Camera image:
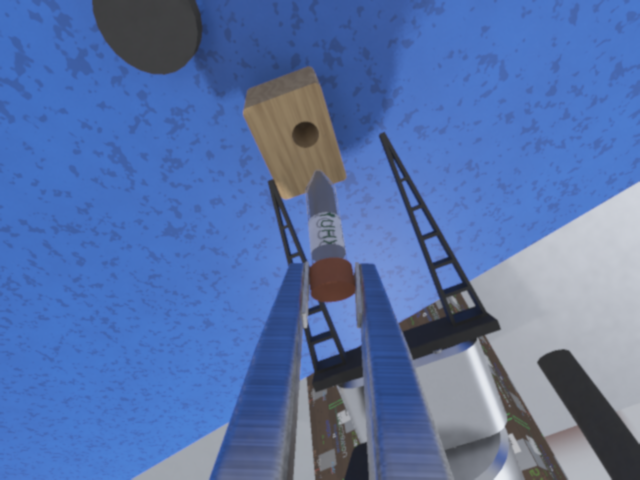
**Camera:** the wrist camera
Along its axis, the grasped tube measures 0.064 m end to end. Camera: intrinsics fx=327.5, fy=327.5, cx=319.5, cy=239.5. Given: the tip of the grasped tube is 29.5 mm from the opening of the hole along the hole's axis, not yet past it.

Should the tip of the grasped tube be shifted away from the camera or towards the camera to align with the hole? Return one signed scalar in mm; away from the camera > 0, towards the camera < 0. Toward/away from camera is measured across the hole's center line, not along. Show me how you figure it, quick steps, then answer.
Tip at (318, 171), hole at (305, 135)
Gap along the axis ≈ 29.5 mm
Pushed straight in, it lands at (312, 146)
Its miss has a component of 12.4 px away from the camera
Scale that way ≈ 1.77 px/mm
Offset = 12.4 / 1.77 = 7.0 mm
=> -7.0

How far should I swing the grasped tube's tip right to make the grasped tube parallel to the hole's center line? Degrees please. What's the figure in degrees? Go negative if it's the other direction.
-4

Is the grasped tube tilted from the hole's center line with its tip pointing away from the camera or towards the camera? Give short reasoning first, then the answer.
If it were straight, the grasped tube would be seen about 29° from end-on
It's seen about 43° from end-on
Its tail end leans 43 - 29 = 14° away from the camera, so its tip points towards the camera
=> towards
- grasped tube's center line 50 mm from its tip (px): (329, 259)
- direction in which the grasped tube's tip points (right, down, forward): [-0.09, -0.81, 0.58]
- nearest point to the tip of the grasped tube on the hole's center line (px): (310, 159)
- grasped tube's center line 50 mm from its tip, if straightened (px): (332, 237)
